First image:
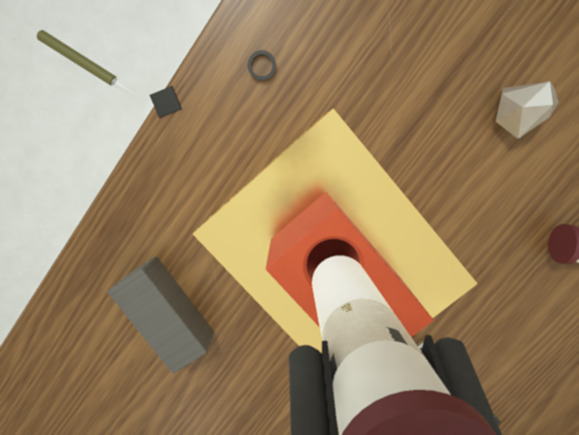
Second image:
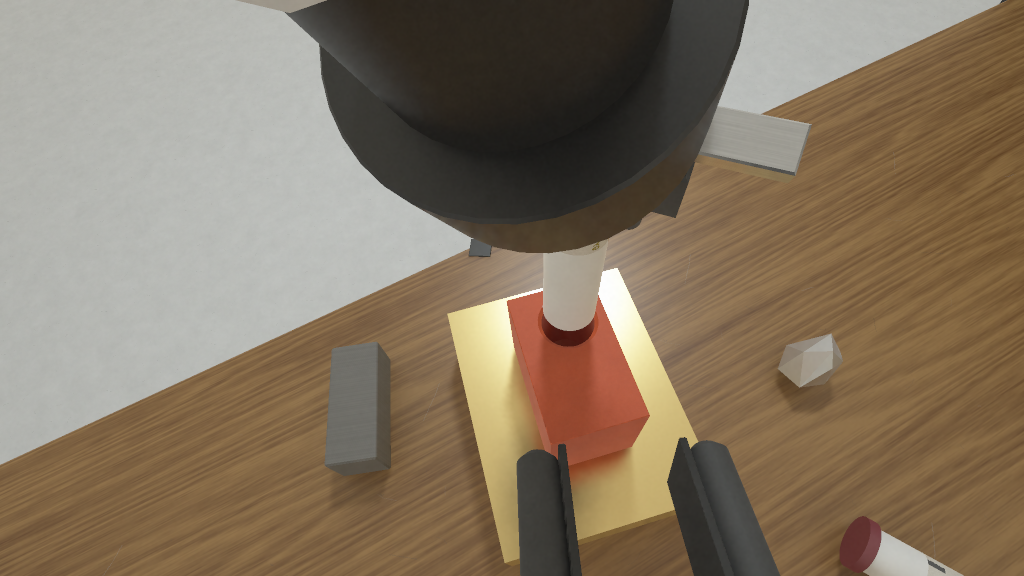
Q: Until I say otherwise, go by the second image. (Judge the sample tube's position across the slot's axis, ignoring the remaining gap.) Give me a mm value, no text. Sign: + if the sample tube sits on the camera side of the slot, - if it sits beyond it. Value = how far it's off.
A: 2.4
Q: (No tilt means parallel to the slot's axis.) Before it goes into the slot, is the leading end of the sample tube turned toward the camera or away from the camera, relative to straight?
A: toward
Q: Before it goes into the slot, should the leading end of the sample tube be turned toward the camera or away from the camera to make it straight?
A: away
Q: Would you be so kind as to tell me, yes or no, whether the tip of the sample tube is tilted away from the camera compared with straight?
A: No
